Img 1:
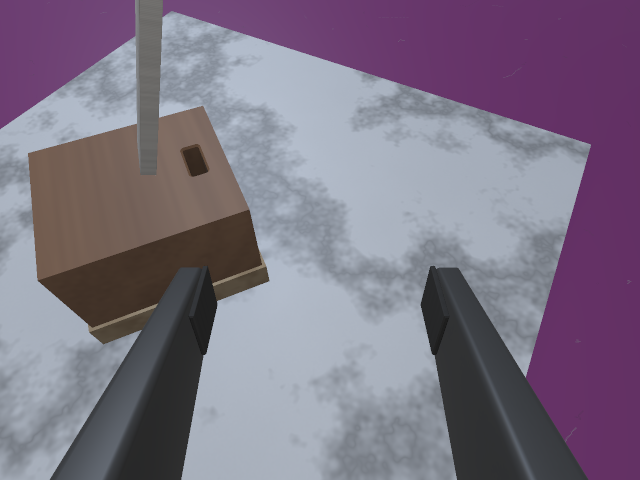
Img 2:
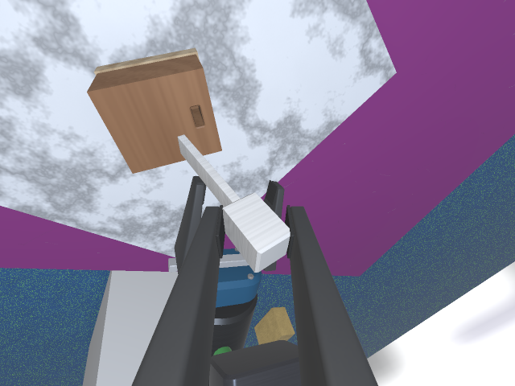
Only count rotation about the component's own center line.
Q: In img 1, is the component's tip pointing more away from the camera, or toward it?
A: Away

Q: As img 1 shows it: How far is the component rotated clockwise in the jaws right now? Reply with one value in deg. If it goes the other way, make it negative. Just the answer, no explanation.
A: 4

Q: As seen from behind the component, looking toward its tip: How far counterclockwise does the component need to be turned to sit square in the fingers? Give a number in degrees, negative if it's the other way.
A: 4

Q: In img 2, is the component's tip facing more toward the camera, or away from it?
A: Away

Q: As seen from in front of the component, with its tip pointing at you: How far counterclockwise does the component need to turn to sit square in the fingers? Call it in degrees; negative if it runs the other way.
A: -4
